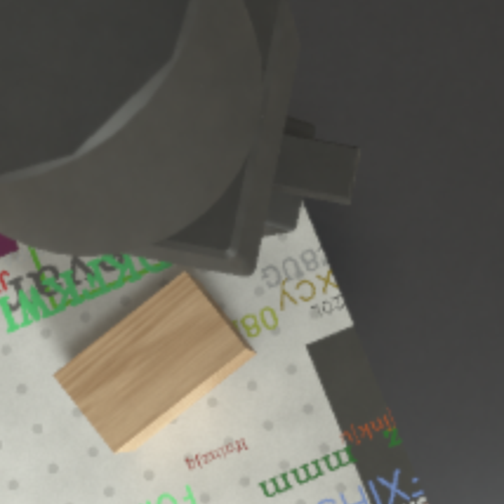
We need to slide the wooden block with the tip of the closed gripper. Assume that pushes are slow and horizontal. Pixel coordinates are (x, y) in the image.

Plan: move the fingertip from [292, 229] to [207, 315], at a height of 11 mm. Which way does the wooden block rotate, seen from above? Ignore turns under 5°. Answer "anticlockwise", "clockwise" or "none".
none
